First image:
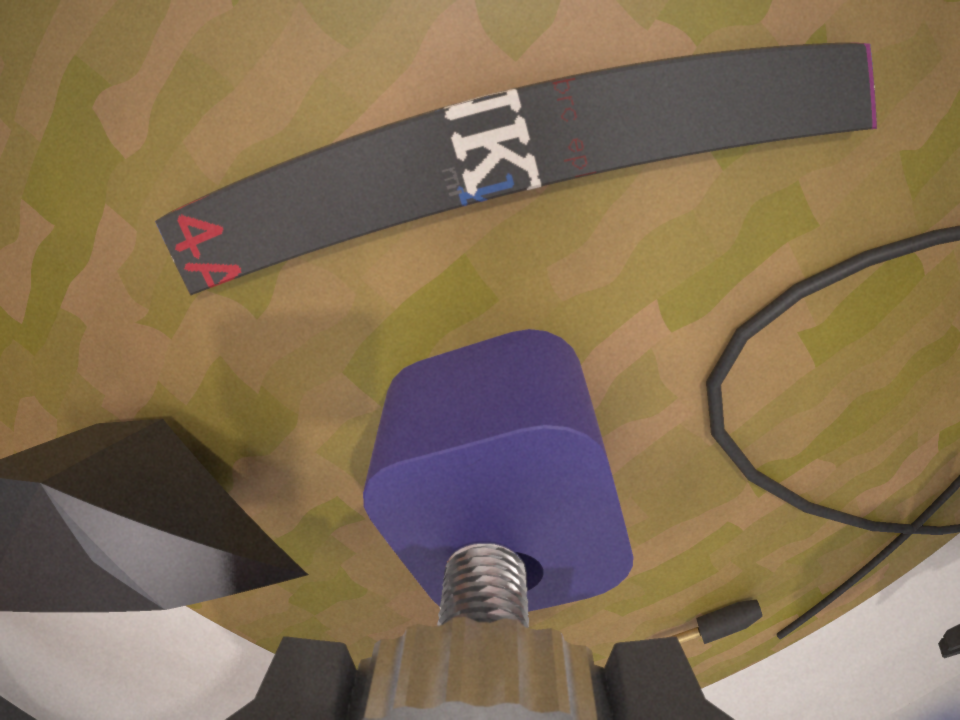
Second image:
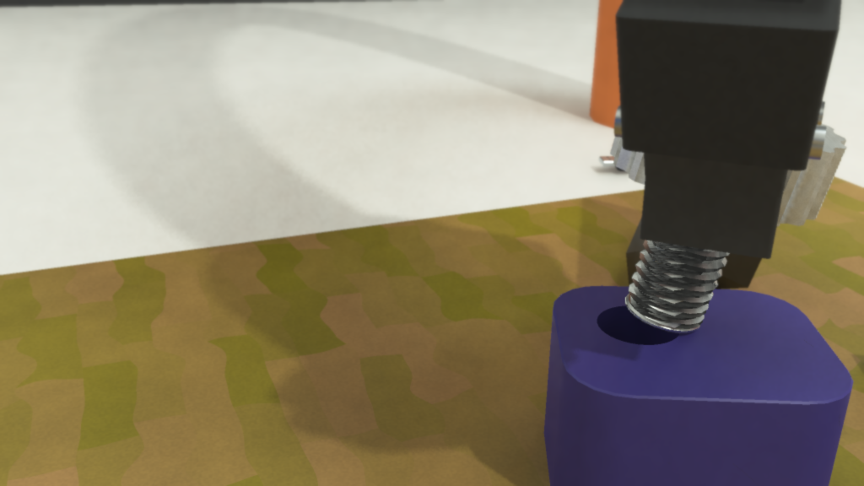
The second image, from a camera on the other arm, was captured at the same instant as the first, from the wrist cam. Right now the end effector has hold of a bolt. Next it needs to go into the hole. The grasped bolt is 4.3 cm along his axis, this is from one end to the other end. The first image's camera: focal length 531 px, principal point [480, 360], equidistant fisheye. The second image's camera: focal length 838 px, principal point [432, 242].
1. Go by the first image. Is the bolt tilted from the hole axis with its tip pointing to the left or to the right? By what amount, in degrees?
1 degree right
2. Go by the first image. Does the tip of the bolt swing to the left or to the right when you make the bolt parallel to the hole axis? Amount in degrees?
1 degree left
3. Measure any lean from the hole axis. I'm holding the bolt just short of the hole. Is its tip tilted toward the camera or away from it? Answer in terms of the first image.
Away from the camera.
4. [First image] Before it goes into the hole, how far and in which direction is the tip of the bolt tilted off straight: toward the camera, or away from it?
11° away from the camera
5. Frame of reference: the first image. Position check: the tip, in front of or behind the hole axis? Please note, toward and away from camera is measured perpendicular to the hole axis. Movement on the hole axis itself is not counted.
in front
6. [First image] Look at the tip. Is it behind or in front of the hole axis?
in front
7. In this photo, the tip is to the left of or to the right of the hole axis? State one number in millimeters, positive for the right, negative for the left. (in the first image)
-4
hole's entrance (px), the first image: [503, 575]
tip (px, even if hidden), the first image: [484, 570]
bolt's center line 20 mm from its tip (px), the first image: [482, 649]
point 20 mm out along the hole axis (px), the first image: [506, 662]
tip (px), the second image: [662, 313]
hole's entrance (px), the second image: [638, 324]
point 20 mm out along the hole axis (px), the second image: [649, 231]
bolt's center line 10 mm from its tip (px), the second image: [678, 270]
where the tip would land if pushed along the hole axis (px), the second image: [661, 320]
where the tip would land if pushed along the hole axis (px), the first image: [484, 563]
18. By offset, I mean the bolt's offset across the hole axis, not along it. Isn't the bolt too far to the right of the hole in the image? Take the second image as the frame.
Yes
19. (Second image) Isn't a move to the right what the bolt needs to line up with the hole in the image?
No
